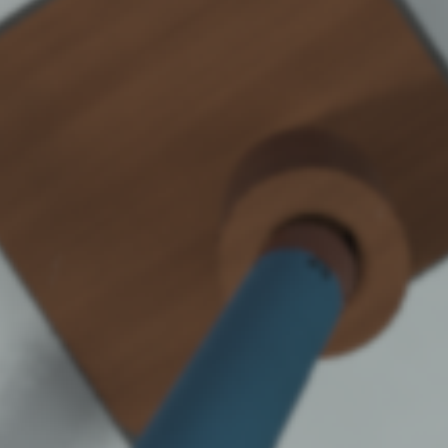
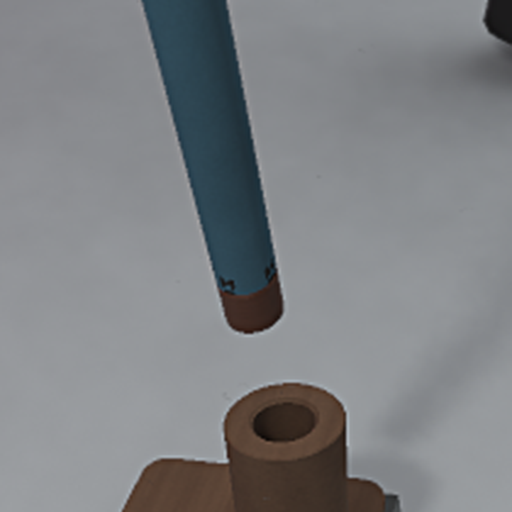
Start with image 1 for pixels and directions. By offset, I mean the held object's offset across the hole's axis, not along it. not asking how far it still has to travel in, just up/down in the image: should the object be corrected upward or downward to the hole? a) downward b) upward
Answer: a

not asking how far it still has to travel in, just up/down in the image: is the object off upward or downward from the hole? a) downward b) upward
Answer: b

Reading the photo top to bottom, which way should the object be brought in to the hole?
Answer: Toward the bottom

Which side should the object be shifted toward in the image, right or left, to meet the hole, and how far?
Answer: Right, 1.6 mm

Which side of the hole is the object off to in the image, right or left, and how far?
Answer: Left, 1.6 mm

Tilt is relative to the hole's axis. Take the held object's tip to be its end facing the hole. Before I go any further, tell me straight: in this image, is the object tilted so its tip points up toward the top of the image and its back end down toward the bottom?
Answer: Yes

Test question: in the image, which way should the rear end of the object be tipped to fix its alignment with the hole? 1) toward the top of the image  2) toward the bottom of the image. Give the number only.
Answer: 1

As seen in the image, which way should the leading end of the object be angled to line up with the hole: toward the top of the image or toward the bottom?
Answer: bottom

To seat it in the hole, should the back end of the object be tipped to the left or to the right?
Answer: right
